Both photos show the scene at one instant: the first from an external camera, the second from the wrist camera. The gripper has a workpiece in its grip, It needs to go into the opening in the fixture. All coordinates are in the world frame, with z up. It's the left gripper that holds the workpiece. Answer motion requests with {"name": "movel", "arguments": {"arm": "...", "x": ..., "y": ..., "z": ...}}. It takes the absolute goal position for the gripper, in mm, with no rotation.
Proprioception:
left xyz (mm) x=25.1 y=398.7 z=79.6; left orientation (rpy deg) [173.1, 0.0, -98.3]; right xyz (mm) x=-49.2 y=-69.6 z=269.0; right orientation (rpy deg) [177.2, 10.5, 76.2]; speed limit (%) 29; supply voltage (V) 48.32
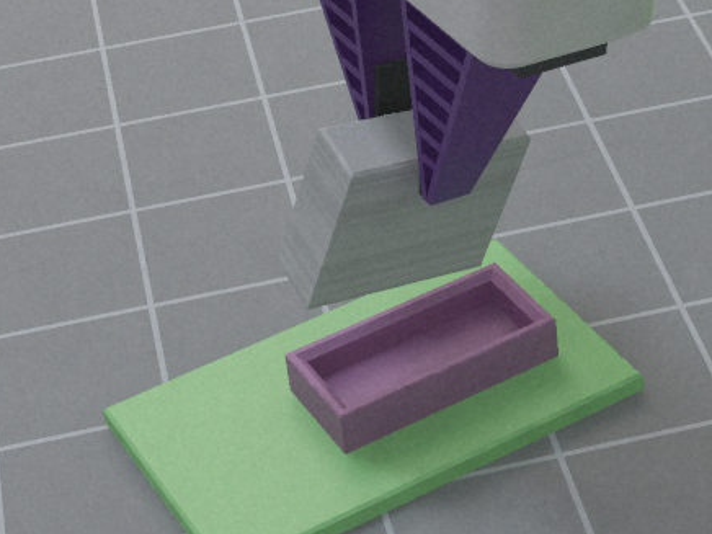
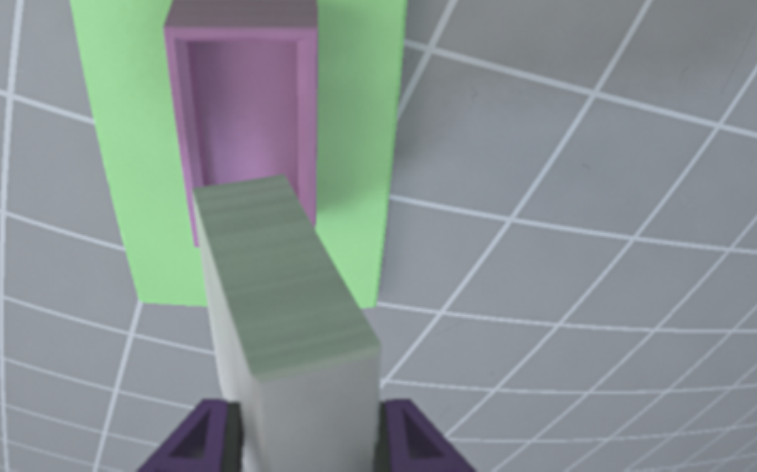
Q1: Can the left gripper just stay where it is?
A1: {"name": "movel", "arguments": {"arm": "left", "x": 25.1, "y": 398.7, "z": 79.6}}
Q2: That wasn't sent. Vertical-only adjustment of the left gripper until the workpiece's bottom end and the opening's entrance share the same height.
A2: {"name": "movel", "arguments": {"arm": "left", "x": 25.1, "y": 398.7, "z": 51.3}}
